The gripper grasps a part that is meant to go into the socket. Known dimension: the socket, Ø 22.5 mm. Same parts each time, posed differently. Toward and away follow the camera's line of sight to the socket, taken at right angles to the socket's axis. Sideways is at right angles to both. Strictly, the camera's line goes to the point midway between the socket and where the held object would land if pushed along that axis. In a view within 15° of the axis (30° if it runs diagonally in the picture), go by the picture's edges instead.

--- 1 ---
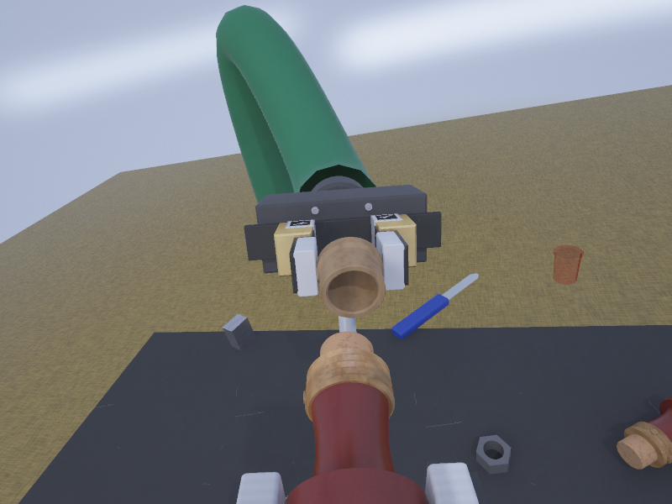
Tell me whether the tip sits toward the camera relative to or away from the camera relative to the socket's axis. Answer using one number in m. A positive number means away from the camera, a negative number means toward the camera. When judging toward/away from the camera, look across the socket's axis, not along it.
+0.0094
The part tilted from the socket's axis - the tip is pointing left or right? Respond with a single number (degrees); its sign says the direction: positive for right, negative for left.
+2
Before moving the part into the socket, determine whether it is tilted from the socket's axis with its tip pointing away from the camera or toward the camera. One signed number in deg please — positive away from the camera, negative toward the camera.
+1

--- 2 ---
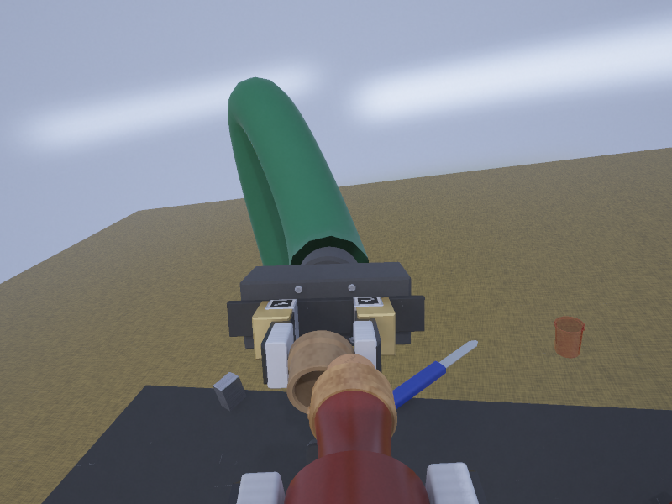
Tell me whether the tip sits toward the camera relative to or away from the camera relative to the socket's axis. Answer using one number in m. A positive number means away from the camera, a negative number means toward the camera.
-0.0117
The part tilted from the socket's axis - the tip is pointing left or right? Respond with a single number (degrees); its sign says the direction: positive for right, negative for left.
+1
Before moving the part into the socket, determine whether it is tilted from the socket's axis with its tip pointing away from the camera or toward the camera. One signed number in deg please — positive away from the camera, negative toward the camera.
+8

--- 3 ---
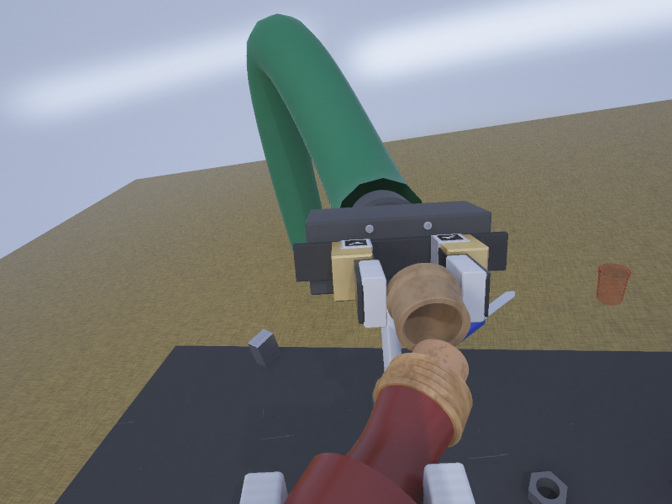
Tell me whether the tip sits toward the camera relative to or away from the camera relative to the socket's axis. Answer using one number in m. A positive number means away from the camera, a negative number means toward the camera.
+0.0079
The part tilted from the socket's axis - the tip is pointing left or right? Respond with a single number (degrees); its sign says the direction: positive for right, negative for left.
+31

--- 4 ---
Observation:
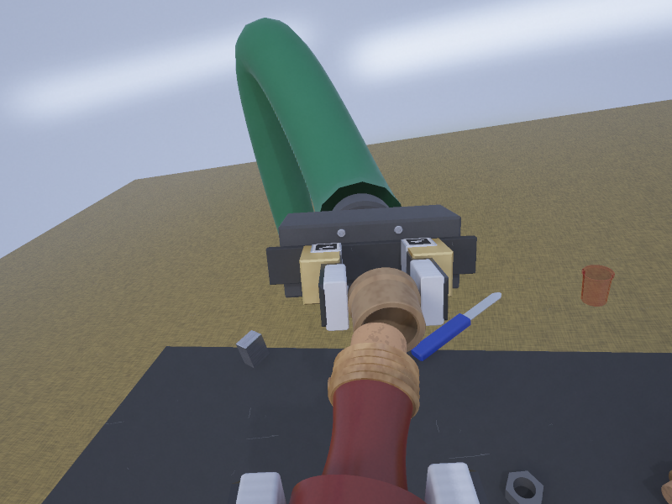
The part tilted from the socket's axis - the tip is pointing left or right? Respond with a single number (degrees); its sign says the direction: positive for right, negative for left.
+12
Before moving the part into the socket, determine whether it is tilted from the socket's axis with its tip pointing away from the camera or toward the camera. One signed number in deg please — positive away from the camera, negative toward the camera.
-4

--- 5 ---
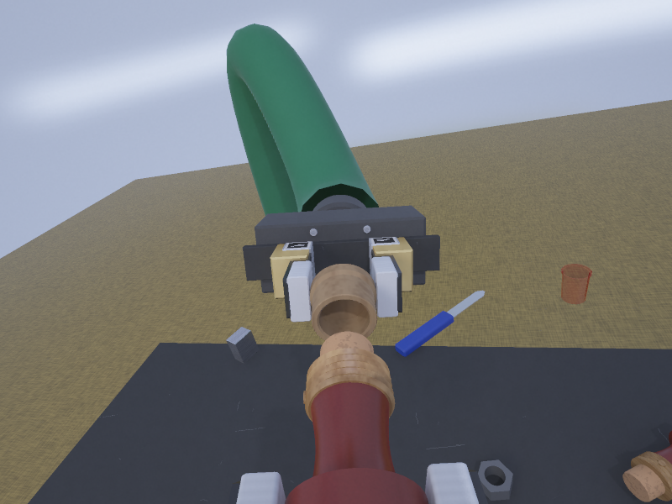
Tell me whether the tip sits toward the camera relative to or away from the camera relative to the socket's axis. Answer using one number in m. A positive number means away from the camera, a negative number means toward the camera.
+0.0001
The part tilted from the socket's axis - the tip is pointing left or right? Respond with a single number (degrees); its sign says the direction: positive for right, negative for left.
0
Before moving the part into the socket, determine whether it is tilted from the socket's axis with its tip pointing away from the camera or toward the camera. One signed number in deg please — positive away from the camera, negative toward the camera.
0

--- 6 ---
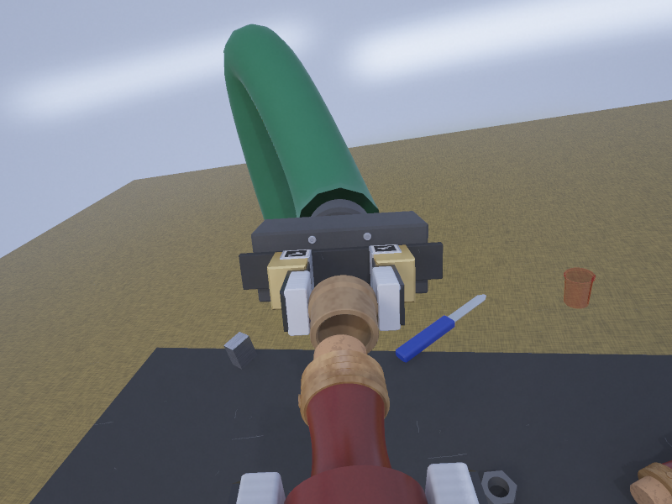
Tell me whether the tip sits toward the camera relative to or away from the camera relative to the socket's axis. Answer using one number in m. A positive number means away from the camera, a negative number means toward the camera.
+0.0015
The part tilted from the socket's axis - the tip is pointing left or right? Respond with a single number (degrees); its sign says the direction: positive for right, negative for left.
-2
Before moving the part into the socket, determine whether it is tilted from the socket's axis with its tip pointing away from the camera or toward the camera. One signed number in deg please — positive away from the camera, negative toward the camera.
+2

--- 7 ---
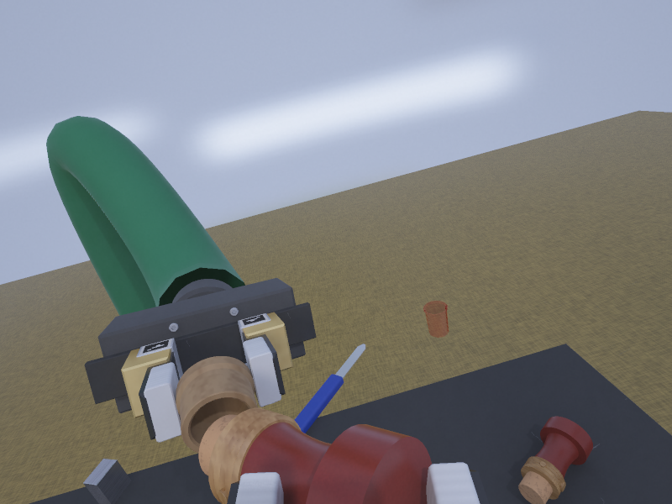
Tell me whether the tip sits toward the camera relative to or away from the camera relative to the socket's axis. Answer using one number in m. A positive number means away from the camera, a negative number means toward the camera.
+0.0018
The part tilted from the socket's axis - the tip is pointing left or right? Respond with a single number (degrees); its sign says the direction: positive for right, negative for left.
-30
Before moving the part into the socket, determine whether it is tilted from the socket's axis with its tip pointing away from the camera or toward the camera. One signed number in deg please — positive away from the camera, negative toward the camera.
+17

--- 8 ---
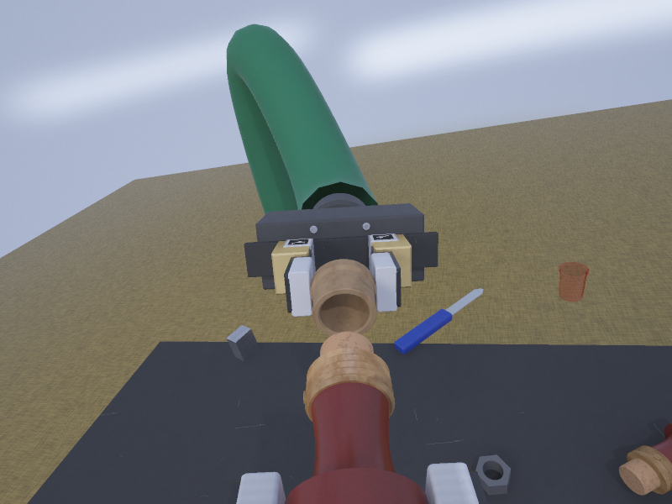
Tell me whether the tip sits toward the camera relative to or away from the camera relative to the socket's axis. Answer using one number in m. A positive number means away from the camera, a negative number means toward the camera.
0.0000
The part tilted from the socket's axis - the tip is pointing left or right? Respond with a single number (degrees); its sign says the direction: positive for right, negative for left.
0
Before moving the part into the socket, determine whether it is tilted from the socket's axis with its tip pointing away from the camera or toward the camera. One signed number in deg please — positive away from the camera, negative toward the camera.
0
